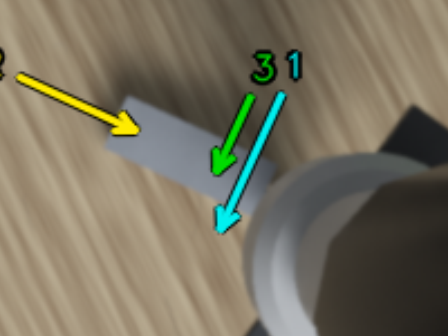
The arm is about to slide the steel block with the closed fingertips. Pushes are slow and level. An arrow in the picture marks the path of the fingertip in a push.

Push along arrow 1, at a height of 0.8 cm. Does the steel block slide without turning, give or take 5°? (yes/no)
no
